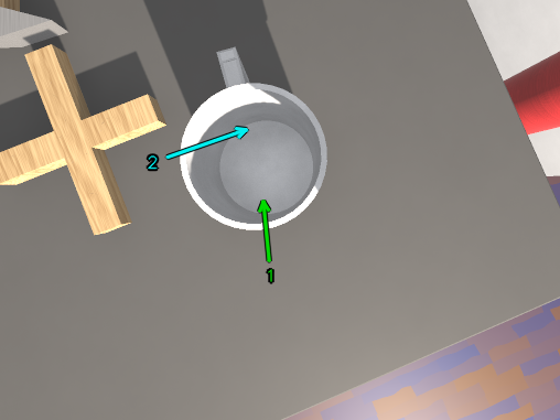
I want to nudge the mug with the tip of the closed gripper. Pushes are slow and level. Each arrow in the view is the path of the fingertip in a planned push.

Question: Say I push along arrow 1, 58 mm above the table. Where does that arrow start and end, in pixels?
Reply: From (269, 260) to (263, 201)

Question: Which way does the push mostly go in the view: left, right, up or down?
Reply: up

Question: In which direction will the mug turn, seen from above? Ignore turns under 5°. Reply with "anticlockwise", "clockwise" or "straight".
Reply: straight
